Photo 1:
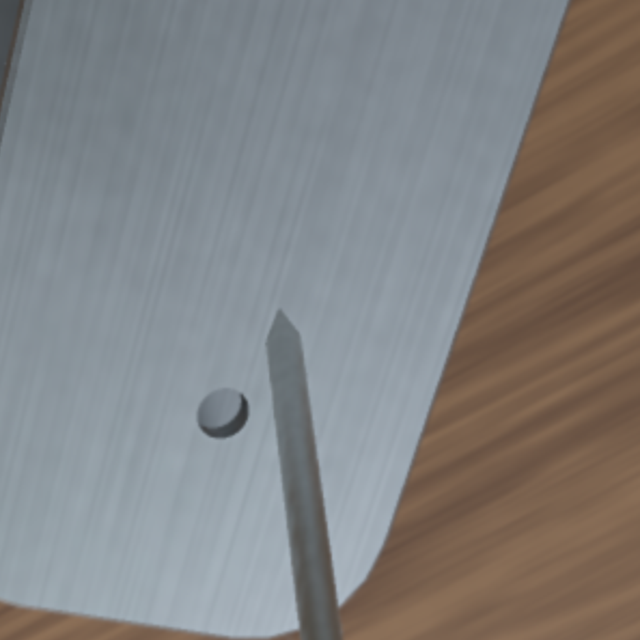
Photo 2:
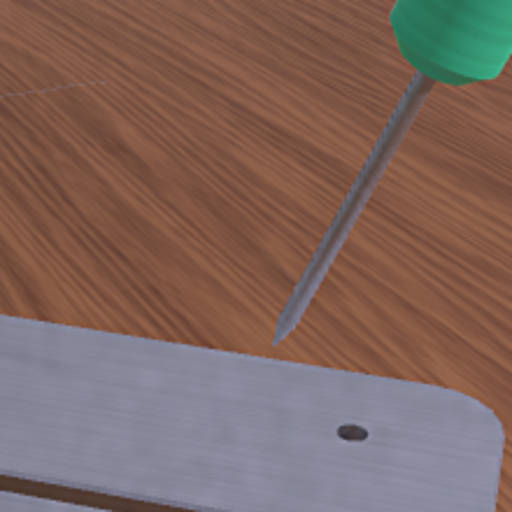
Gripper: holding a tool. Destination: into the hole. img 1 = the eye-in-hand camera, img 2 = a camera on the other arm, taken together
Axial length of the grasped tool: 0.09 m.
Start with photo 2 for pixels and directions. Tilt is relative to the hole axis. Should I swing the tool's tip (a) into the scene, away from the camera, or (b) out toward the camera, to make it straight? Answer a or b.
b
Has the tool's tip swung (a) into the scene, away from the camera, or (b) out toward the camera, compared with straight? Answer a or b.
a
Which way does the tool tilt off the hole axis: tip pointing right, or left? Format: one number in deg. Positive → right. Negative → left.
-21
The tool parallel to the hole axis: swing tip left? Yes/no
No
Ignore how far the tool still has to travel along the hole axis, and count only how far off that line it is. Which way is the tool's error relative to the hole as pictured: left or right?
Left
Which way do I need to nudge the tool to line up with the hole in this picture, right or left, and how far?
Right, 9 mm
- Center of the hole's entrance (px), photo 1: (223, 413)
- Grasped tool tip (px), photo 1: (279, 311)
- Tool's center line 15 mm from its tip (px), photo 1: (300, 474)
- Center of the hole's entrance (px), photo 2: (352, 433)
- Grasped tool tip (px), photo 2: (273, 345)
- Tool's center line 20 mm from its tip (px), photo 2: (365, 182)
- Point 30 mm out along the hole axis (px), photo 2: (390, 154)
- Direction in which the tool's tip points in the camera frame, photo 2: [-0.37, 0.67, 0.64]
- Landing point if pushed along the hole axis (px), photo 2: (265, 424)
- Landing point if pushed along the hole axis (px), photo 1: (242, 273)
